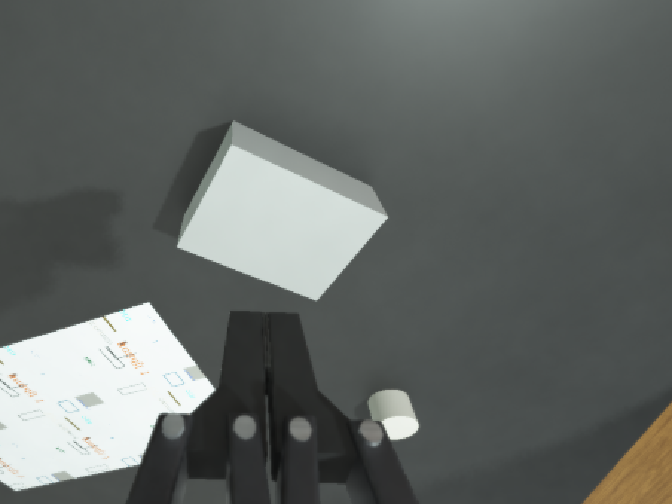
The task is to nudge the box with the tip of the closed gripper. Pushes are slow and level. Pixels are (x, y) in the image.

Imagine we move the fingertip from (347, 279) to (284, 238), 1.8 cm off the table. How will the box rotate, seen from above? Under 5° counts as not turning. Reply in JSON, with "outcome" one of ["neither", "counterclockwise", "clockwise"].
{"outcome": "clockwise"}
